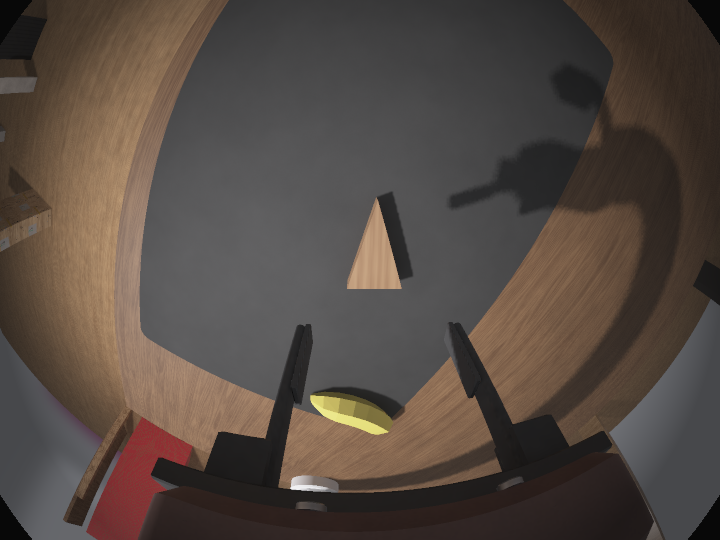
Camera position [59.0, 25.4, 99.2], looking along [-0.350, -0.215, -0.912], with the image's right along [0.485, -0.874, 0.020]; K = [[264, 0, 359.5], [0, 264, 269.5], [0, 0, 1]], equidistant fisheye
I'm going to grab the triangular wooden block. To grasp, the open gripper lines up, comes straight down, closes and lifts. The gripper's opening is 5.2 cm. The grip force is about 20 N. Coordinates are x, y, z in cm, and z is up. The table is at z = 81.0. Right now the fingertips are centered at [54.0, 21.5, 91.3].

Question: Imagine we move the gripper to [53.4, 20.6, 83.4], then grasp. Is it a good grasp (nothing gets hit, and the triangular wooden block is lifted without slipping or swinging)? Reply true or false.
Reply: false
